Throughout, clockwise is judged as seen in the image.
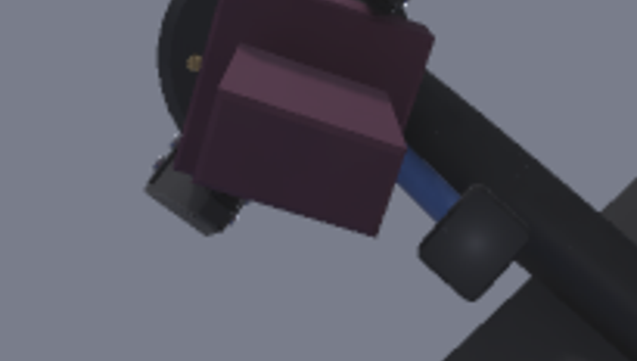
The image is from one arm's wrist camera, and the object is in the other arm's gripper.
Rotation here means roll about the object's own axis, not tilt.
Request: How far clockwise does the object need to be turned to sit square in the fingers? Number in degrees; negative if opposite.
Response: 21
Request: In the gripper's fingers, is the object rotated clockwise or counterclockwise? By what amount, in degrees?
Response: counterclockwise, 21 degrees
